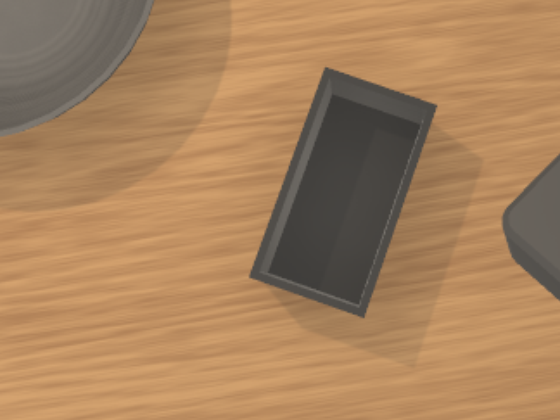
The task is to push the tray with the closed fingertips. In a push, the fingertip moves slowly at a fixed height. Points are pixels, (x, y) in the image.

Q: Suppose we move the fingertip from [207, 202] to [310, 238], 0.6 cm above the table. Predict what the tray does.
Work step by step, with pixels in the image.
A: In the image, it goes mostly right.
The center of mass is at [344, 195].
The push's line passes below the center of mass.
Pushing right, below the center of mass, turns it counterclockwise.
Answer: It slides, and turns counterclockwise by about 30° (seen from above).
